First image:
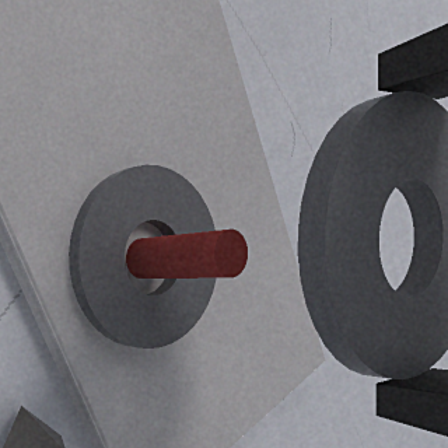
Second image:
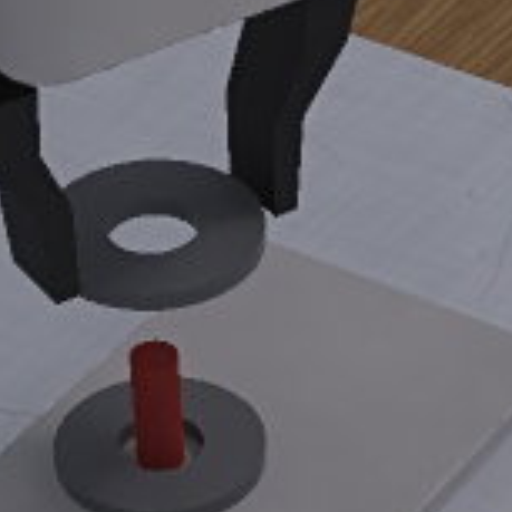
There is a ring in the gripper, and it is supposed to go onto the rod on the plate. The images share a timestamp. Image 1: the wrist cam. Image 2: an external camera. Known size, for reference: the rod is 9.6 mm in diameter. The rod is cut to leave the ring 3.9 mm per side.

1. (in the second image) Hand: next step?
It's lined up and straight, so slide it straight on.
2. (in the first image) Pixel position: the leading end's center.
(383, 240)
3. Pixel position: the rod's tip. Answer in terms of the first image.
(231, 253)
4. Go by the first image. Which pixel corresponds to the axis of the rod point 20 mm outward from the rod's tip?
(332, 247)
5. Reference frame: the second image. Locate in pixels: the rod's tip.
(153, 355)
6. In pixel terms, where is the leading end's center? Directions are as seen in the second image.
(153, 242)
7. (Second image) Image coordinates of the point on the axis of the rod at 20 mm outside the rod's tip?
(147, 270)
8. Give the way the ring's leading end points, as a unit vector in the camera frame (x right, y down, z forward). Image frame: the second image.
[0.01, 0.70, 0.72]
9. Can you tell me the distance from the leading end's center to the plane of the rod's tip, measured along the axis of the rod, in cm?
2.70 cm
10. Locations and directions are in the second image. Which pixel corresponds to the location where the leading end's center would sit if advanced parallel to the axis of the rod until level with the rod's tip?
(161, 358)
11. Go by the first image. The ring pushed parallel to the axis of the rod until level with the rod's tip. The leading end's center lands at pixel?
(236, 249)
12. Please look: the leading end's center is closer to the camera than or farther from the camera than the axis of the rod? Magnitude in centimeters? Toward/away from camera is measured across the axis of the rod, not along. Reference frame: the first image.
farther, 0.15 cm
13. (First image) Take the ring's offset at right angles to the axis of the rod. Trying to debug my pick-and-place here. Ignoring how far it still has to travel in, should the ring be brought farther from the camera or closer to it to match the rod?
Closer
